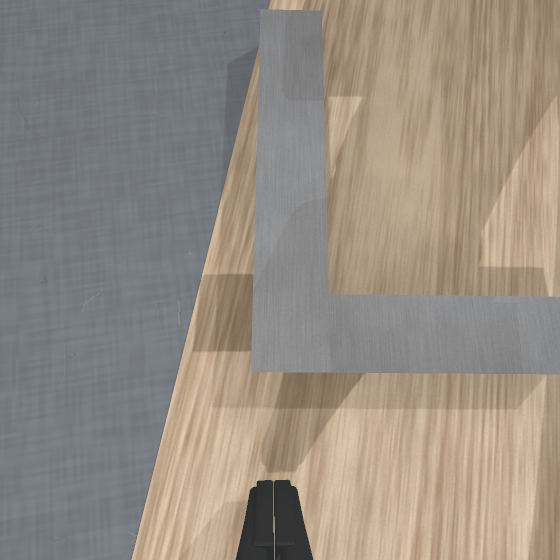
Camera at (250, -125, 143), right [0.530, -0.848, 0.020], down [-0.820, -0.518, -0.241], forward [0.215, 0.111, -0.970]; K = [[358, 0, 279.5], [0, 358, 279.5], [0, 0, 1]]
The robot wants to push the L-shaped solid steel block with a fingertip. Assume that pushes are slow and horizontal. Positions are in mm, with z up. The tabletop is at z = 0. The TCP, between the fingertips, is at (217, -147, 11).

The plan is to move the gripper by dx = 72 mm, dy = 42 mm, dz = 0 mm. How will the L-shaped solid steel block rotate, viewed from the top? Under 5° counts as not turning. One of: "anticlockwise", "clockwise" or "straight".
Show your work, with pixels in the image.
The push goes from (273, 493) to (279, 254).
In the image, it goes mostly up.
The center of mass is at (341, 231).
The push's line passes left of the center of mass.
Pushing up, left of the center of mass, turns it clockwise.
Answer: clockwise
